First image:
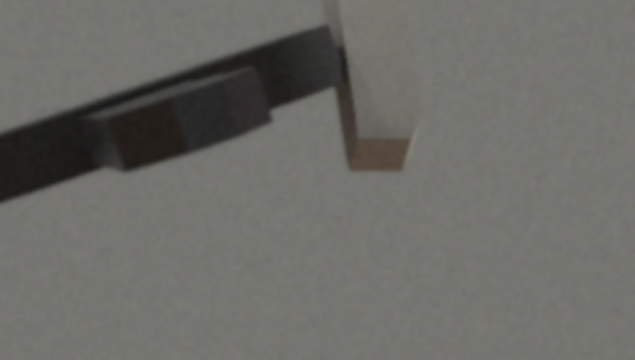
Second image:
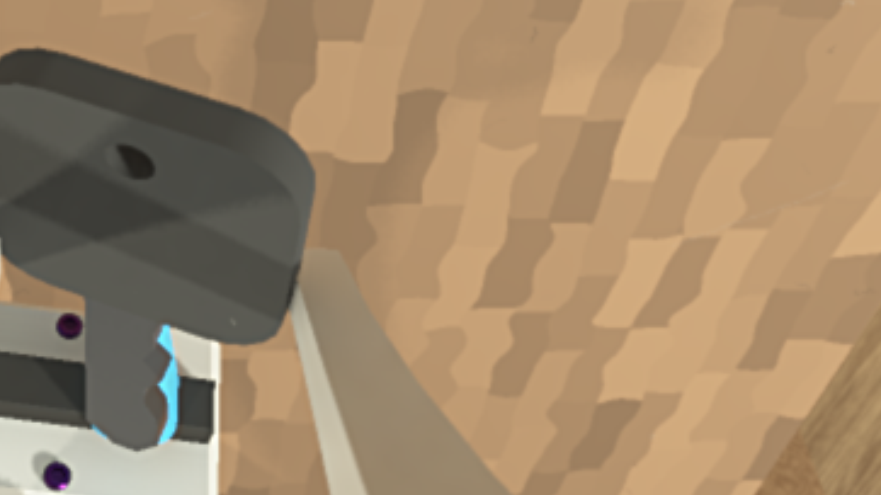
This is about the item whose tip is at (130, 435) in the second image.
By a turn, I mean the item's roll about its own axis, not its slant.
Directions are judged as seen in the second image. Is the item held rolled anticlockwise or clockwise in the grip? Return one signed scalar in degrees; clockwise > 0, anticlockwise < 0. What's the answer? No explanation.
19
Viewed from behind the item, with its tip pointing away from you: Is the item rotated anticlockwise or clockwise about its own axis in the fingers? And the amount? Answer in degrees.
Clockwise, 19°
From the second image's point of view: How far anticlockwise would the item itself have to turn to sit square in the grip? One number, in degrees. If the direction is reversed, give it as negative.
19
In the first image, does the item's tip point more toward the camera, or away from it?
Toward
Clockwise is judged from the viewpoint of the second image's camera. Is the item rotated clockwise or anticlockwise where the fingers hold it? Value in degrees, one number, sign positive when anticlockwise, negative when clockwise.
-19
